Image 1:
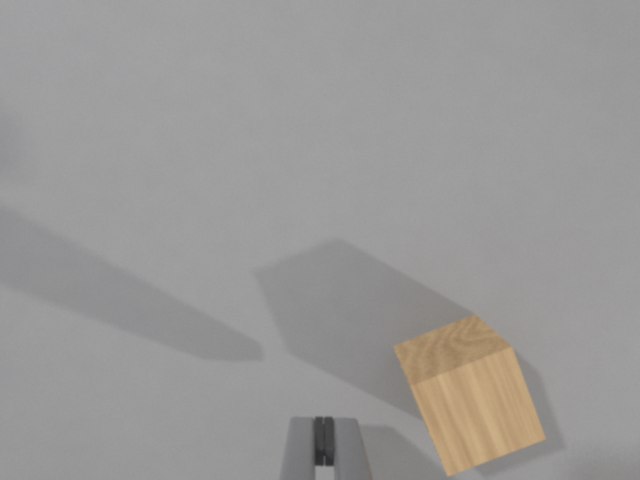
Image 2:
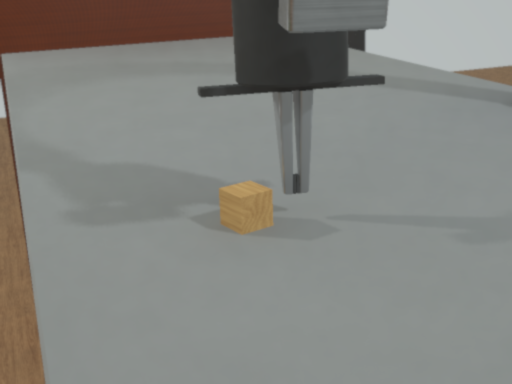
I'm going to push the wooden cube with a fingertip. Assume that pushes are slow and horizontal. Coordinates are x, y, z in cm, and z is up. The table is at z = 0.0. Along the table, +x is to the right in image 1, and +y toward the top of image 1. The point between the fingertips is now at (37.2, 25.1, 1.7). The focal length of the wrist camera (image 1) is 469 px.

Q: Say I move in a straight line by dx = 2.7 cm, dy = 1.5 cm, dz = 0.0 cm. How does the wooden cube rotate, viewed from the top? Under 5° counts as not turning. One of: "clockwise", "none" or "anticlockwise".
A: clockwise

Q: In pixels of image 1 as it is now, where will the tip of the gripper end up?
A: (421, 374)
